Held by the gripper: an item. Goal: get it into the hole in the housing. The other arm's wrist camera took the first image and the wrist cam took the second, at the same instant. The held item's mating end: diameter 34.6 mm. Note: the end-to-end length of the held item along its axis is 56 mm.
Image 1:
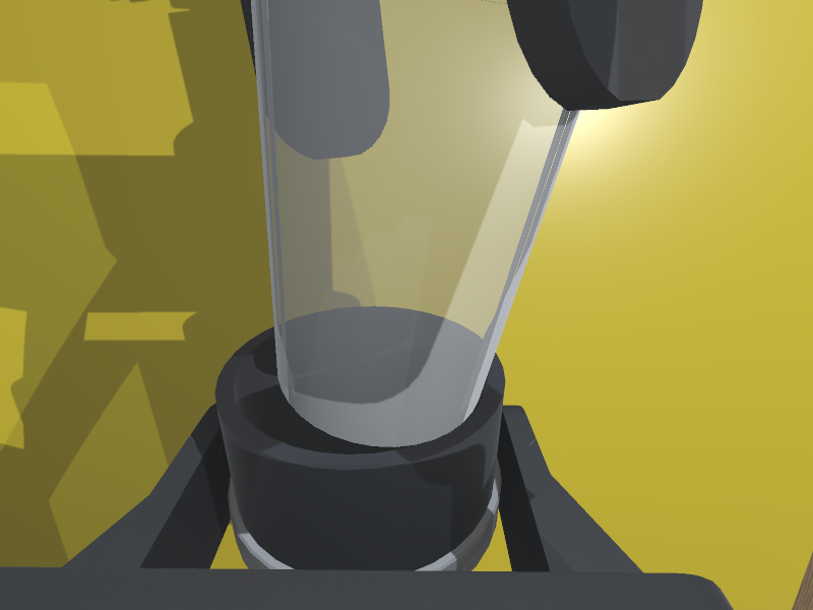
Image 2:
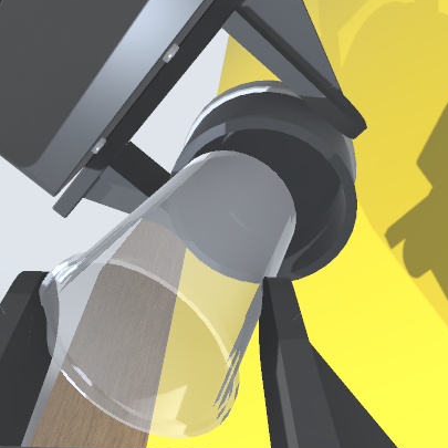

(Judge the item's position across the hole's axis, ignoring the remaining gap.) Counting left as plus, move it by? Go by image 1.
3.2 mm

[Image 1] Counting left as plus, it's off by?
-3.2 mm

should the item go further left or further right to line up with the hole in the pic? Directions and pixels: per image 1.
further left

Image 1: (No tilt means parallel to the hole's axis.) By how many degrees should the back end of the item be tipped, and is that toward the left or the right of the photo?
6°, toward the left.

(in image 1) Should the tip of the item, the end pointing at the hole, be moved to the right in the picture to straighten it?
Yes

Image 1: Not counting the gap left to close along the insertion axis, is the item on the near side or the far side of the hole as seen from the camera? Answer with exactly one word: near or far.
near

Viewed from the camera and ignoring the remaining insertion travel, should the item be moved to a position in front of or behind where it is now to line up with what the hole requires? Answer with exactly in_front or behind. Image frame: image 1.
behind

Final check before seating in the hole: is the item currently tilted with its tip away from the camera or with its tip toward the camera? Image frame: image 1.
It is tilted with its tip 9° away from the camera.

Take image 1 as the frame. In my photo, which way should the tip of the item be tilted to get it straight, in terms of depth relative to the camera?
Toward the camera

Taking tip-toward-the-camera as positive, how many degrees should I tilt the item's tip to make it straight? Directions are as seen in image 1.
9 degrees
